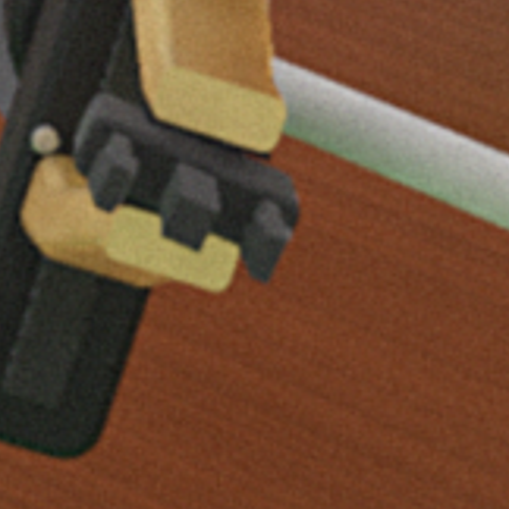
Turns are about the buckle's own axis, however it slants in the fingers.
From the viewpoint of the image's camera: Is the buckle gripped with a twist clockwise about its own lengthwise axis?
Yes
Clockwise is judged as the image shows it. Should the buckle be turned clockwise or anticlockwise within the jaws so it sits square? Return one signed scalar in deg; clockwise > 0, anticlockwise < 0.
-6
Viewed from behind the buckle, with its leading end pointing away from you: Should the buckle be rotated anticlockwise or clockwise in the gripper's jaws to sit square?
Clockwise
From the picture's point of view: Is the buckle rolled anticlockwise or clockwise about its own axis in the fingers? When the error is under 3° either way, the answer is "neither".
Clockwise
